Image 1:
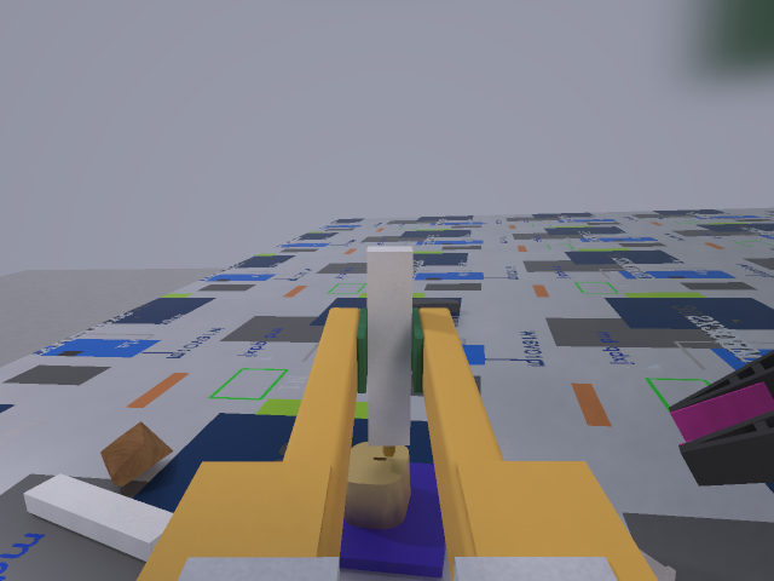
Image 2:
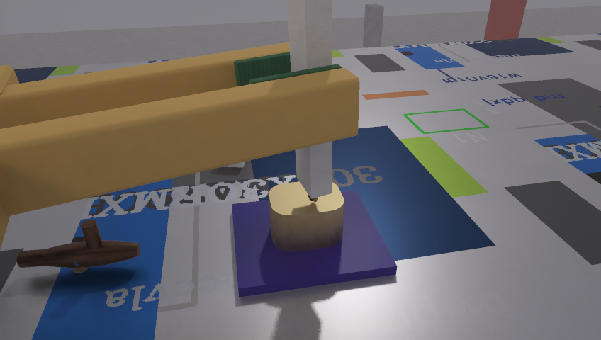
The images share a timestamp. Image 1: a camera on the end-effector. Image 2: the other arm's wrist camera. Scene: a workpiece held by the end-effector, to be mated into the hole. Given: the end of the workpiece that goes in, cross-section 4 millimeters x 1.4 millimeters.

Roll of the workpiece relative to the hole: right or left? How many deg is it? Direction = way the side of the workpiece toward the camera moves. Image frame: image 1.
Right, 11°
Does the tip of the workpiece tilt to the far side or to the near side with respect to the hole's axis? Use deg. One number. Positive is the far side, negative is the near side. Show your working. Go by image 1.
Tip at [389, 456]
50 mm back along its center line: [389, 296]
If it were straight, that would be at [381, 294]
The difference has a component of 2.2 px to the near side
At about 0.88 px/mm, that's 2.2 / 0.88 = 2.5 mm
Its rear end leans asin(2.5 / 50) = 3° that way, so its tip points to the far side
Final answer: 3
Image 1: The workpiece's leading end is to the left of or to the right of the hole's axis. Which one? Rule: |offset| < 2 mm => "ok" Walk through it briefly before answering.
Tip at [389, 456], hole at [379, 458]
Gap along the axis ≈ 0.9 mm
Pushed straight in, it lands at [389, 458]
Its miss has a component of 9.3 px right
Scale that way ≈ 3.33 px/mm
Offset = 9.3 / 3.33 = 2.8 mm
Final answer: Right
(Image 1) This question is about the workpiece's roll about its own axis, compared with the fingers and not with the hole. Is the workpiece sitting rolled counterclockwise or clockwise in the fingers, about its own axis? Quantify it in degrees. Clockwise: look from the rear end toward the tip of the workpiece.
0°
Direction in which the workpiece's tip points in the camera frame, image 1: [0.00, 0.96, 0.28]
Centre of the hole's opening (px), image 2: [311, 197]
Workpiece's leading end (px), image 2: [314, 199]
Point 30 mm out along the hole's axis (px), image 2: [311, 109]
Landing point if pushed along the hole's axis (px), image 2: [314, 202]
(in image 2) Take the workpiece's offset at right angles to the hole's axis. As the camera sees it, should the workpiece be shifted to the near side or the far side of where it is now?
the far side
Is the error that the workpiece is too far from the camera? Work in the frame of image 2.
No
